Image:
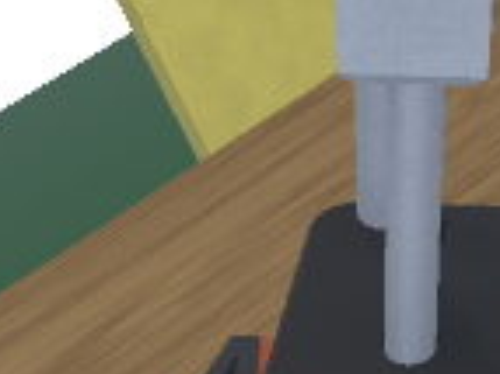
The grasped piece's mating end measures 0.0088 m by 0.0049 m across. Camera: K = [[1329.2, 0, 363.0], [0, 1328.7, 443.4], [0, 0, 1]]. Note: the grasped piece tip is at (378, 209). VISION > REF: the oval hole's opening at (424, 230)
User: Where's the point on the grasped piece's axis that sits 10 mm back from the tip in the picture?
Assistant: (378, 127)

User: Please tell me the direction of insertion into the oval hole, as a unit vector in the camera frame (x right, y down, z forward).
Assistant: [0.00, 0.83, 0.55]

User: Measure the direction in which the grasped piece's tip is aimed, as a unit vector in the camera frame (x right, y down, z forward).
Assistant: [0.00, 0.78, 0.63]

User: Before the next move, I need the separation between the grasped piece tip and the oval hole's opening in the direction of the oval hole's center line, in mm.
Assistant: 1.4 mm

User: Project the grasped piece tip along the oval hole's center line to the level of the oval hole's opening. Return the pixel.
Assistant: (377, 220)

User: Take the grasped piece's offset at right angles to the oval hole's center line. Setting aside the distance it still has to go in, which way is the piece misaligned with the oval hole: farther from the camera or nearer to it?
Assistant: Farther

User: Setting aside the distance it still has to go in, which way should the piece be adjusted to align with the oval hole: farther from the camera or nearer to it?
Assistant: Nearer

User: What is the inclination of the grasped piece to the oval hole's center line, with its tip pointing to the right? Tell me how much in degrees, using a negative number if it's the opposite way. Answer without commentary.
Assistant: 0
